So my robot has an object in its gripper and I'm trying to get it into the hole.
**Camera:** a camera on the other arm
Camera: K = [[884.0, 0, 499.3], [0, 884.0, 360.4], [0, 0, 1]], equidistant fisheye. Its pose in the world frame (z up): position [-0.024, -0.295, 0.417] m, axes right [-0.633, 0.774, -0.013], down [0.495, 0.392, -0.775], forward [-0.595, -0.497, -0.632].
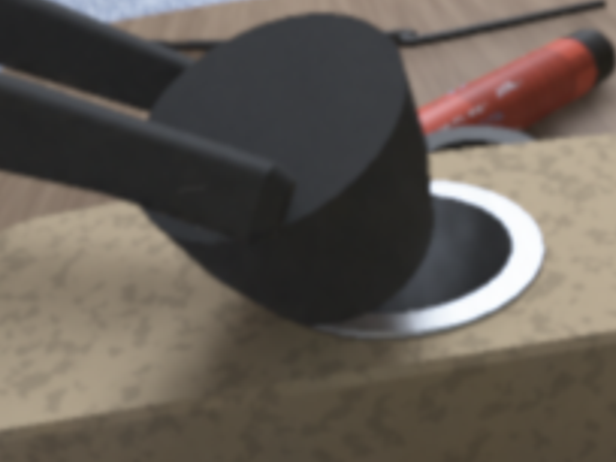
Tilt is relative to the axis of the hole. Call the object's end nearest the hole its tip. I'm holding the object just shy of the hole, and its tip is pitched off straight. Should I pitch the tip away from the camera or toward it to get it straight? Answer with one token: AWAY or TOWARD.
TOWARD
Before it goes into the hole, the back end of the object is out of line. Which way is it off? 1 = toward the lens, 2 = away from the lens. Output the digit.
1
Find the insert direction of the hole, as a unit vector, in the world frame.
[0.00, 0.00, -1.00]
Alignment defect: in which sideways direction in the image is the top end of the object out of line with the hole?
Left
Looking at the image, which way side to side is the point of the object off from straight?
Right
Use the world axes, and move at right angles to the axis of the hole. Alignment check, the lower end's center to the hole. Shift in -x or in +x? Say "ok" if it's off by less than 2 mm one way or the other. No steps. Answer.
-x
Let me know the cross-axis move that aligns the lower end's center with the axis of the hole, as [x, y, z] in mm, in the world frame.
[-9.8, 1.0, 0.0]
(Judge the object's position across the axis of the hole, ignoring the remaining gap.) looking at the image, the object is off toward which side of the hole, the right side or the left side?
the left side
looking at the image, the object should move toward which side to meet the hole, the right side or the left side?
the right side
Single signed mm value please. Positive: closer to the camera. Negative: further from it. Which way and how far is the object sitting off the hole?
5.6
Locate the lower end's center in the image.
(338, 238)
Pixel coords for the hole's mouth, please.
(399, 246)
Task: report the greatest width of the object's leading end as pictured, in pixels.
199 px
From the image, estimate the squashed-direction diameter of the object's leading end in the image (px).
148 px
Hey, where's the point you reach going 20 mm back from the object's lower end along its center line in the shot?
(276, 140)
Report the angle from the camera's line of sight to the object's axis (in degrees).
41°
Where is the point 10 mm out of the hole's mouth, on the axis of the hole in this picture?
(394, 183)
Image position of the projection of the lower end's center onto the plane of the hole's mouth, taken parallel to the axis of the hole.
(343, 275)
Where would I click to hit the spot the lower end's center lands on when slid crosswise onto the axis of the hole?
(396, 210)
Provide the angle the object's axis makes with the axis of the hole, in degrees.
26°
